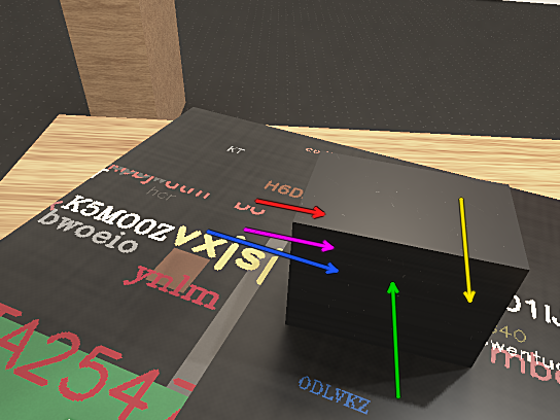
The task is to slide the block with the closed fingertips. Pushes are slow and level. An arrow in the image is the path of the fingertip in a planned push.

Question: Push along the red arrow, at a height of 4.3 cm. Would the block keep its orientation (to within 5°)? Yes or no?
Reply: Yes
